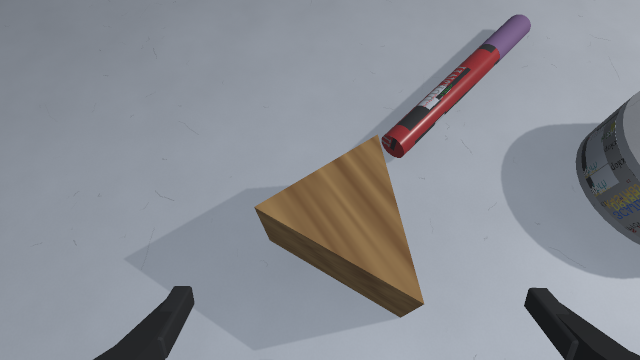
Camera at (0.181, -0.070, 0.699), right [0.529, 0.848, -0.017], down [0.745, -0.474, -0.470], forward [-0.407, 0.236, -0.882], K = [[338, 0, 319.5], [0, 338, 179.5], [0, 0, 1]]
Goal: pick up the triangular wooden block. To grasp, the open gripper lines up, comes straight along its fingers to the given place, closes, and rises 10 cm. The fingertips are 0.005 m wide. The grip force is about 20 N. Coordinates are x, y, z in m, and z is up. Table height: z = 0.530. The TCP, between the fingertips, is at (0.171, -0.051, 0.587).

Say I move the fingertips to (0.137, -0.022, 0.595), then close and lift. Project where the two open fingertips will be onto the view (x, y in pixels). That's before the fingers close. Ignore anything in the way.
(226, 162) and (519, 161)

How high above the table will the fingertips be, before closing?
0.065 m

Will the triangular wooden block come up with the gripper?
No

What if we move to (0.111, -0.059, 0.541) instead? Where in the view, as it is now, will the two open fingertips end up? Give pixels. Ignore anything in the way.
(166, 214) and (373, 214)

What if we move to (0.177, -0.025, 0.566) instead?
(283, 279) and (557, 281)

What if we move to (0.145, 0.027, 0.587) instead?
(351, 130) and (614, 129)

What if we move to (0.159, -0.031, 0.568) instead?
(247, 248) and (512, 249)

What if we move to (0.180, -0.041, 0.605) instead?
(219, 293) and (616, 295)

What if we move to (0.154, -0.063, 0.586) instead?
(145, 270) and (459, 271)
